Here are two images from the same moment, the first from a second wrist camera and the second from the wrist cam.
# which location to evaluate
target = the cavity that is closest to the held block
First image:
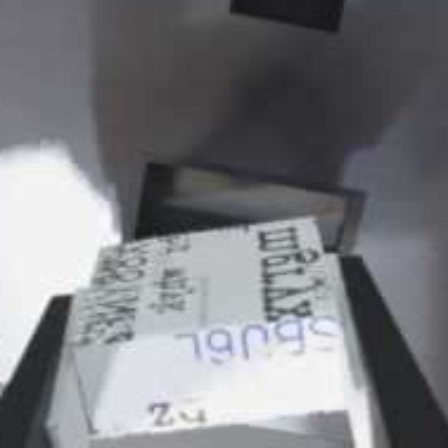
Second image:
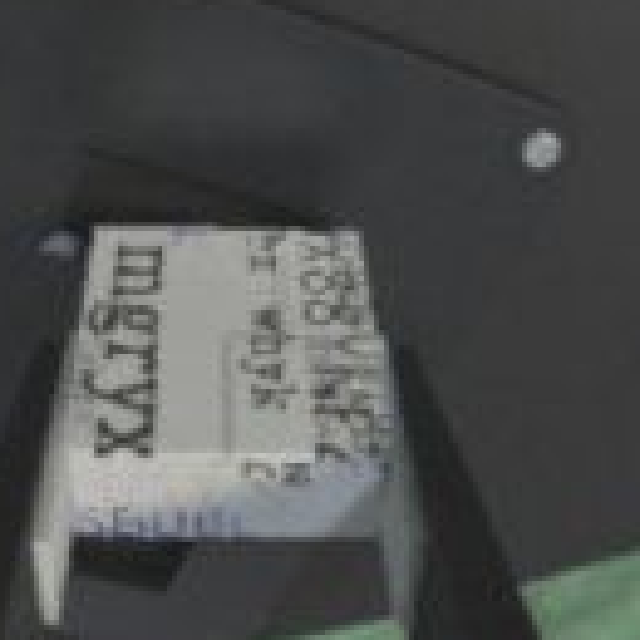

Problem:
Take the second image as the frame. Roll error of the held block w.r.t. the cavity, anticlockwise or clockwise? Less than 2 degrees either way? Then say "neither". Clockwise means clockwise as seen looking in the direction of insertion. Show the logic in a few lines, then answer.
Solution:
Across its leading end, its midline runs from [101, 268] to [349, 272]
Matched to the cavity, that would run from [106, 235] to [339, 303]
So it's rolled about 19° anticlockwise
Answer: anticlockwise

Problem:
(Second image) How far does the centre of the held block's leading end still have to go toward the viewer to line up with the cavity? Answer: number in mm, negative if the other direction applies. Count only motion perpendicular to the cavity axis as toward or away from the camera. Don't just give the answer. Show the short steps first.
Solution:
The second image: leading end at [225, 270], cavity at [188, 235]
The first image: leading end at [212, 271], cavity at [241, 224]
Let g be the gap along the axis, d the offset away from the second image's camera, and s the offset to the right in the second image
s ≈ 4.8 mm
In the second image it looks 4.1 mm out along the axis: 0.6 g + 0.8 d - 0.02 s = 4.1
In the first image it looks 6.7 mm out along the axis: 0.31 g - 0.95 d + 0.08 s = 6.7
Solving: g = 11.1 mm, d = -3.0 mm
Answer: -3.0

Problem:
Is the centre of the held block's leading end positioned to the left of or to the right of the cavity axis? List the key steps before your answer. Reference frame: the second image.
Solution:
Leading end at [225, 270], cavity at [188, 235]
Gap along the axis ≈ 11.1 mm
Pushed straight in, it lands at [225, 217]
Its miss has a component of 36.6 px to the right
Scale that way ≈ 7.62 px/mm
Offset = 36.6 / 7.62 = 4.8 mm
Answer: right

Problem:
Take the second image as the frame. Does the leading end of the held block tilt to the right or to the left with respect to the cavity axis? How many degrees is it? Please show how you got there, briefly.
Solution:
Leading end at [225, 270]
30 mm back along its center line: [226, 452]
If it were straight, that would be at [226, 452]
The difference has a component of 0.0 px to the left
At about 9.77 px/mm, that's 0.0 / 9.77 = 0.0 mm
Its rear end leans asin(0.0 / 30) = 0° that way
Answer: 0 degrees

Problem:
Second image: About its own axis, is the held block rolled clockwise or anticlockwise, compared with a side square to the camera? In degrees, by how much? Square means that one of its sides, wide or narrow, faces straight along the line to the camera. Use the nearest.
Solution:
2 degrees clockwise
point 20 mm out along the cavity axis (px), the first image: [243, 268]
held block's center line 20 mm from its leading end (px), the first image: [211, 324]
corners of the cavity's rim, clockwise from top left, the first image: [145, 163], [352, 201], [332, 283], [131, 247]
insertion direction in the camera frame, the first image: [0.01, -0.38, 0.92]
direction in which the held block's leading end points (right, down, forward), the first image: [0.01, -0.38, 0.92]
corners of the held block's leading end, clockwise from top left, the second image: [99, 228], [353, 233], [344, 309], [103, 305]
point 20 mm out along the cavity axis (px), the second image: [184, 336]
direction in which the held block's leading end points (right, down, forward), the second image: [-0.02, -0.60, 0.80]
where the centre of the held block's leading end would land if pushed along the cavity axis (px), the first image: [213, 247]

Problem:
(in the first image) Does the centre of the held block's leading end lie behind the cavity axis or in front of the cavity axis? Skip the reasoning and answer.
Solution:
behind

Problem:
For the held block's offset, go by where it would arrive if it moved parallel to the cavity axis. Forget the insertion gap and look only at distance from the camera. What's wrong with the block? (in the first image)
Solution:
Too far from the camera.

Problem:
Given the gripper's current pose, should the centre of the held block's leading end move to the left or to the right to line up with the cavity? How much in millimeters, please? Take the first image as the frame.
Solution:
4.4 mm right

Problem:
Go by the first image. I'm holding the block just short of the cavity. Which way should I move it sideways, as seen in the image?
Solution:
Right.
